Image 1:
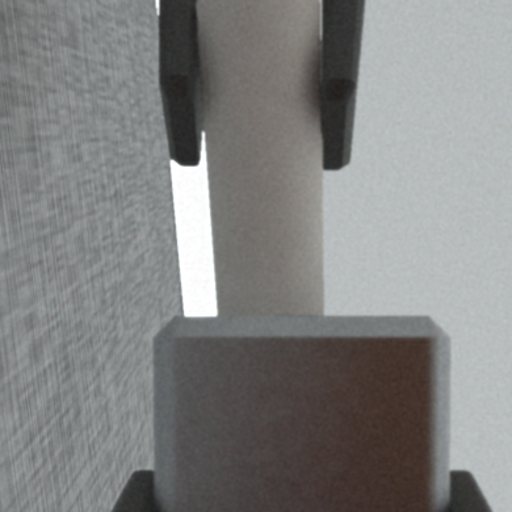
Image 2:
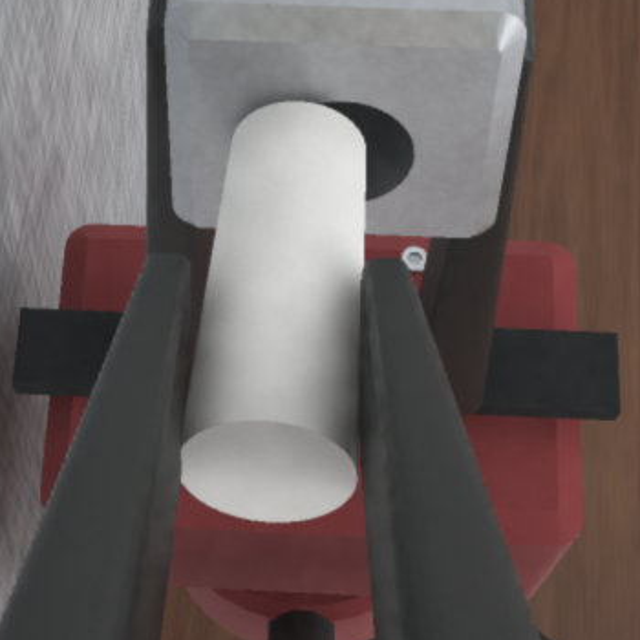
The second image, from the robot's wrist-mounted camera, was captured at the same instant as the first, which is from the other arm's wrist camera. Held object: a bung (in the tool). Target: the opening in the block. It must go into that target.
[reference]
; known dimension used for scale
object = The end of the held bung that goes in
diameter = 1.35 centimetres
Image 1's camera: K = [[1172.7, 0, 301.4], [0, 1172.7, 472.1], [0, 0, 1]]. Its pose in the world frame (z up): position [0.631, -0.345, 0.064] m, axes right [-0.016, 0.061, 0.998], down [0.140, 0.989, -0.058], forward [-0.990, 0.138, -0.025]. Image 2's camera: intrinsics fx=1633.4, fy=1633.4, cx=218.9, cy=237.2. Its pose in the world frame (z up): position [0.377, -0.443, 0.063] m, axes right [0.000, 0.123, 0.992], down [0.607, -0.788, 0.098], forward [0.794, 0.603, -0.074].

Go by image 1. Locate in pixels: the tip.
[270, 318]
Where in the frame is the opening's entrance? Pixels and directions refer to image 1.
[304, 322]
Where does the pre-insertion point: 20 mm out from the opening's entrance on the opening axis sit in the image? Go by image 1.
[304, 147]
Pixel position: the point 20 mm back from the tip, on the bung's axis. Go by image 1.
[263, 145]
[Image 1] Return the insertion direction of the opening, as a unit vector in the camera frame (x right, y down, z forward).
[0.00, 1.00, 0.07]
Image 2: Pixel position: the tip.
[298, 150]
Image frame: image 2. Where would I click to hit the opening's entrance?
[340, 154]
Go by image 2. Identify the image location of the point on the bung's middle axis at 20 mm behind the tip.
[281, 317]
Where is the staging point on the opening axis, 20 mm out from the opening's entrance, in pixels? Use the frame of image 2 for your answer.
[337, 321]
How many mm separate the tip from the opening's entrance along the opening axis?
0 mm
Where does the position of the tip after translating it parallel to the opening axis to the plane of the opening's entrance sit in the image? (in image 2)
[298, 147]
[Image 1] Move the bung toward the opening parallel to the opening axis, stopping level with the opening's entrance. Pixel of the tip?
[270, 322]
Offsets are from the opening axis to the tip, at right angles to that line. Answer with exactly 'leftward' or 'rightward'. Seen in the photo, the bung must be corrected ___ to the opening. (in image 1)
rightward
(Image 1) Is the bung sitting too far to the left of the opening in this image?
Yes
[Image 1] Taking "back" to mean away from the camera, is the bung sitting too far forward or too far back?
too far back
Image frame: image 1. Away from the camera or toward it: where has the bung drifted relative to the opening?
Away from it
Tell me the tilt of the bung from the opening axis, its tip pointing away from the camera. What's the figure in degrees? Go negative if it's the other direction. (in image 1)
0.1
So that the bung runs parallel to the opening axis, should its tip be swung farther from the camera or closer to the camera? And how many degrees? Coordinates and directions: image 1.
0.1° closer
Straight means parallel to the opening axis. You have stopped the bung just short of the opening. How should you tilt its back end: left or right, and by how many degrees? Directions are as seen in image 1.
Right, 2.3°
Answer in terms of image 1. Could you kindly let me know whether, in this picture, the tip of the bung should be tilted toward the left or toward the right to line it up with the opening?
The tip should be tilted toward the left.
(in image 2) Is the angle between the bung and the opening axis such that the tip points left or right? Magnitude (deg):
2.3° right
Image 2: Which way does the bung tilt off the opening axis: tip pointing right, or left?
right
